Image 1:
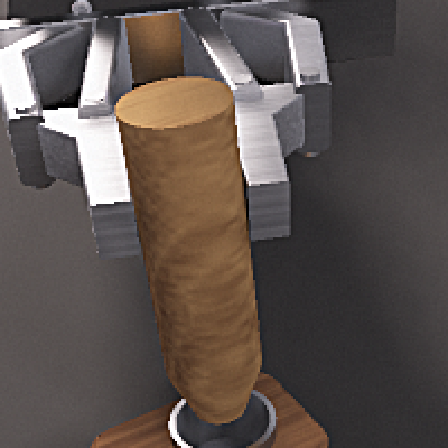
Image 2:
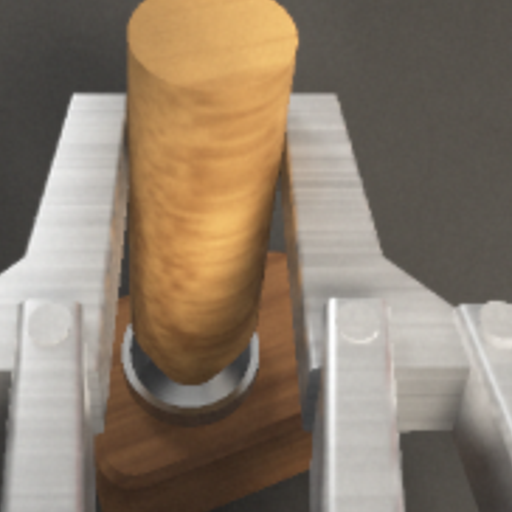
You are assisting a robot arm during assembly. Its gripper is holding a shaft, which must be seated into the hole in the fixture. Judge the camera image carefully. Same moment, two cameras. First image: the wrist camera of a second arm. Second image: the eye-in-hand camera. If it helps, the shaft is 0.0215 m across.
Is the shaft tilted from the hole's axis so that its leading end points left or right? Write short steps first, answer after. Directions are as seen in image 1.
Leading end at (220, 406)
50 mm back along its center line: (191, 215)
If it were straight, that would be at (199, 218)
The difference has a component of 8.2 px left
At about 5.11 px/mm, that's 8.2 / 5.11 = 1.6 mm
Its tail end leans asin(1.6 / 50) = 2° that way, so its leading end points right
Final answer: Right

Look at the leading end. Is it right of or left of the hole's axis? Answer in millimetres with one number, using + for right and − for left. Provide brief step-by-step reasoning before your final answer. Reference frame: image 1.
Leading end at (220, 406), hole at (222, 419)
Gap along the axis ≈ 1.9 mm
Pushed straight in, it lands at (221, 412)
Its miss has a component of 0.7 px left
Scale that way ≈ 4.34 px/mm
Offset = 0.7 / 4.34 = 0.2 mm
Final answer: -0.2

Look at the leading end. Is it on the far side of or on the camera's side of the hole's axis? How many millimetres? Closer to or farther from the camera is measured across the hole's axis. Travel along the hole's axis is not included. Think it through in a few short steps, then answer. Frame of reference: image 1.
Image 1: leading end at (220, 406), hole at (222, 419)
Image 2: leading end at (191, 353), hole at (191, 347)
Let g be the gap along the axis, d the offset away from image 1's camera, and s the offset to the right in image 1
s ≈ -0.2 mm
In image 1 it looks 3.0 mm out along the axis: 0.73 g + 0.68 d = 3.0
In image 2 it looks -1.0 mm out along the axis: 0.53 g - 0.84 d + 0.06 s = -1.0
Solving: g = 1.9 mm, d = 2.4 mm
Final answer: 2.4 mm to the far side

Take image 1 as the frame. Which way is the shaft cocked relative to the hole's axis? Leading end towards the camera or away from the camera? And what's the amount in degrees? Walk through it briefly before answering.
If it were straight, the shaft would be seen about 48° from end-on
It's seen about 49° from end-on
Its tail end leans 49 - 48 = 1° away from the camera, so its leading end points towards the camera
Final answer: 1 deg towards

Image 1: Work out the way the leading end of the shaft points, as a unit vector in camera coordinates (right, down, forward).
[0.10, 0.75, 0.65]

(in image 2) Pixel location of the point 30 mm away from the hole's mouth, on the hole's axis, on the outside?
(192, 238)

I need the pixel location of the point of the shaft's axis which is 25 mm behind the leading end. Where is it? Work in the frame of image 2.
(196, 266)

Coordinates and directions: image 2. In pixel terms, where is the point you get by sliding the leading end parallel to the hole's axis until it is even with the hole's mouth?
(190, 359)

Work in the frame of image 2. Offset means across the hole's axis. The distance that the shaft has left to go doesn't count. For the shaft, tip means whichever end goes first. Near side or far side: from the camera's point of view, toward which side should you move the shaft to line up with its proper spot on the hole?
Far side

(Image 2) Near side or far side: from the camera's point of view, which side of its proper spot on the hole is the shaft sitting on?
Near side
